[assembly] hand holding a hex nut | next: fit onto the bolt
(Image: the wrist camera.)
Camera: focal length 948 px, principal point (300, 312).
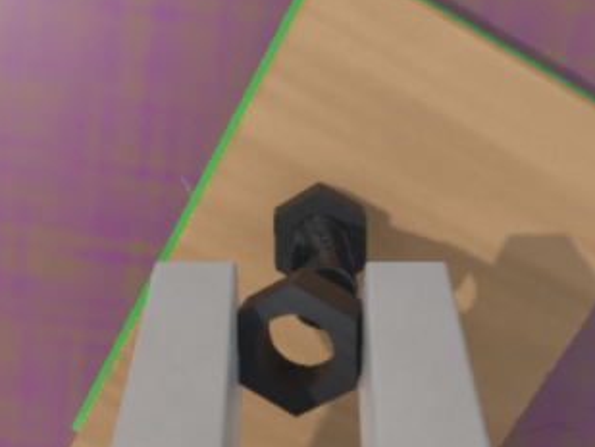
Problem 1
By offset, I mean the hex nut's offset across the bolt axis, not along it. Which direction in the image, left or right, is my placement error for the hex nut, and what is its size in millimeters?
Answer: Left, 2.2 mm
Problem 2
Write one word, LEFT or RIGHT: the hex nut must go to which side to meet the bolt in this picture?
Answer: RIGHT
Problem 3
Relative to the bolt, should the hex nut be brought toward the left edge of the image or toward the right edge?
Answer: It should be brought toward the right edge.
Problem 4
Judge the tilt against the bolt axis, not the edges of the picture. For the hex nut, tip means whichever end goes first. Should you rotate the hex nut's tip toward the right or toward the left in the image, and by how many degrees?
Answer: Toward the left, 11°
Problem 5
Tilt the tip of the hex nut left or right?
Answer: Left
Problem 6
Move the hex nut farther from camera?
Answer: No
